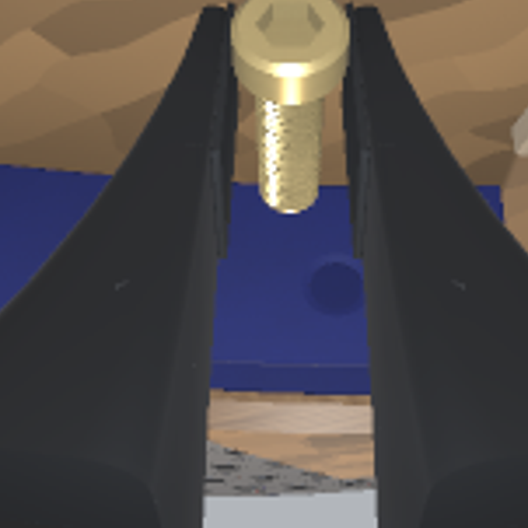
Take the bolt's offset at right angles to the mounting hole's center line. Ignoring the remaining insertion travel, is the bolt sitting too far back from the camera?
No.
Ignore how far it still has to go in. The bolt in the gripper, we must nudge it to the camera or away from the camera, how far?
Away from the camera, 3.6 mm.
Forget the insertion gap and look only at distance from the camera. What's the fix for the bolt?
Move it away from the camera.
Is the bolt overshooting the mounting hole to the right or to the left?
left
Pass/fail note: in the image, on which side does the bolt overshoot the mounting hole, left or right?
Left
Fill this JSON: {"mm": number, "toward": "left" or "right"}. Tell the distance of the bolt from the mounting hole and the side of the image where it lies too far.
{"mm": 8.0, "toward": "left"}
